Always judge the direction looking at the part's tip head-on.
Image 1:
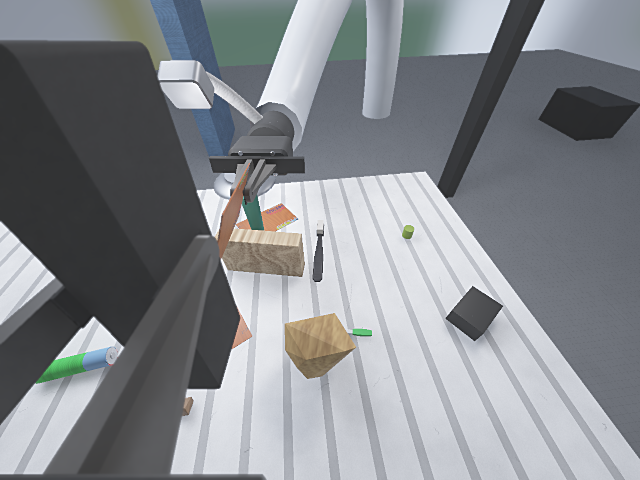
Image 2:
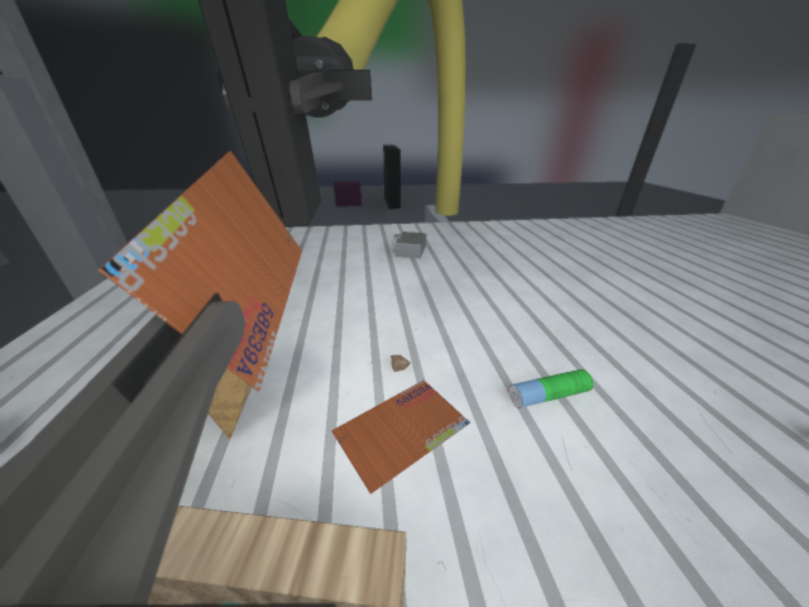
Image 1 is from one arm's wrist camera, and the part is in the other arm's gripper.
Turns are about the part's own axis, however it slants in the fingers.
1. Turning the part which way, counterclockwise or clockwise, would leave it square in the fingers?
counterclockwise
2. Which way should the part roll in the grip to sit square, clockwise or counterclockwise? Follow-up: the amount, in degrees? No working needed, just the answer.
20 deg counterclockwise
